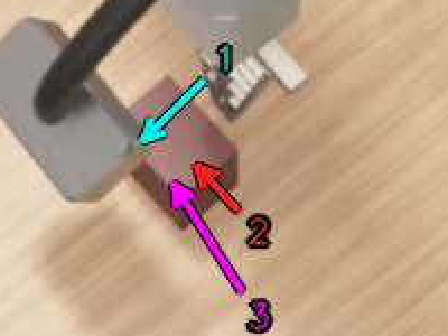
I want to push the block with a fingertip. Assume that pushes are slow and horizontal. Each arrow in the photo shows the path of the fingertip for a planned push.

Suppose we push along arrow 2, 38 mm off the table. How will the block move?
It slides along with almost no turn.
